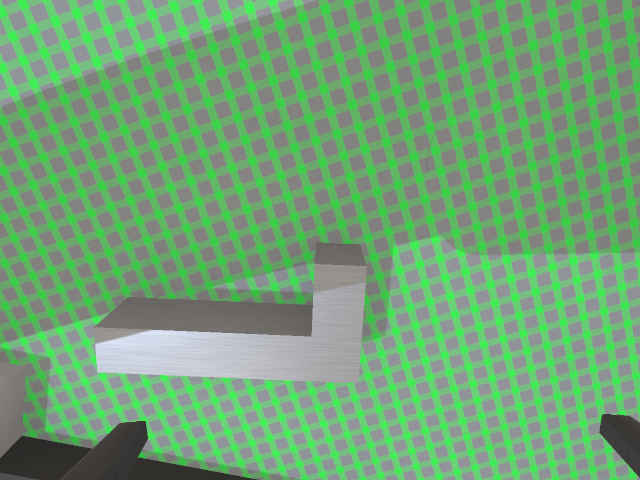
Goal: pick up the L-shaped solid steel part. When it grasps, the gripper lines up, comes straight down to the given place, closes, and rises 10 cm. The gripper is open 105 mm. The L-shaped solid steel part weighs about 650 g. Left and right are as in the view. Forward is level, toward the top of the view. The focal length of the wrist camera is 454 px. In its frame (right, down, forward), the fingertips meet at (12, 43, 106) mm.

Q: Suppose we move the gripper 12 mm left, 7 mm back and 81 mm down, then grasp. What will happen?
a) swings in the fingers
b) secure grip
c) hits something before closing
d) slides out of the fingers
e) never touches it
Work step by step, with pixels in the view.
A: Open fingertips: (193, 316) and (449, 312)
Their height above the table: 20 mm
Way in: a finger hits the L-shaped solid steel part at (181, 330).
Answer: c
